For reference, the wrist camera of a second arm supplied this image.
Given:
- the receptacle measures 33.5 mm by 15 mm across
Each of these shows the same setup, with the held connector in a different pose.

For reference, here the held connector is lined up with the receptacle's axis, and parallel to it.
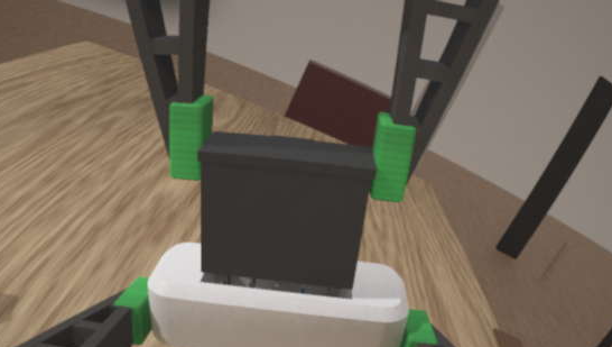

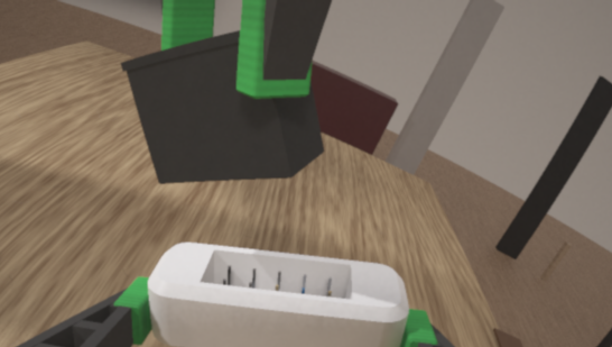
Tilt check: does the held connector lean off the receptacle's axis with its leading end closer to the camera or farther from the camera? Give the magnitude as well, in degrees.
3° closer
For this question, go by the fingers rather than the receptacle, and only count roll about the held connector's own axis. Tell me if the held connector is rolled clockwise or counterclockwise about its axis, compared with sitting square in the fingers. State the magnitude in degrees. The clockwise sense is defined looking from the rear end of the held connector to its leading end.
32° counterclockwise
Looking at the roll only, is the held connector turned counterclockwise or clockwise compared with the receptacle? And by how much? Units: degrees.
23° clockwise
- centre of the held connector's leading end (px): (238, 168)
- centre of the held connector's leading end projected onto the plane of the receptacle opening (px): (234, 269)

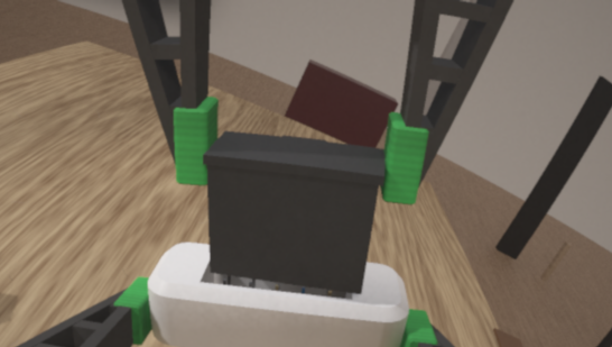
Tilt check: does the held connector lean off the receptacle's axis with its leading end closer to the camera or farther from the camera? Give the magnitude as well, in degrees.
3° farther
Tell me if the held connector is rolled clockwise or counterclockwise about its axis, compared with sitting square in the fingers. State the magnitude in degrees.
5° clockwise
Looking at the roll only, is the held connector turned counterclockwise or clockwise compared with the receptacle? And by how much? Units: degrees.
5° clockwise
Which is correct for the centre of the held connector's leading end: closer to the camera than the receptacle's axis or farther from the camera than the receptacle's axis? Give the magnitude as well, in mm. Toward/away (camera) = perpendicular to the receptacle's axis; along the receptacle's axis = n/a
0.7 mm closer
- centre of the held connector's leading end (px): (290, 266)
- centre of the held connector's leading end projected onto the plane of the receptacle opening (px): (289, 275)
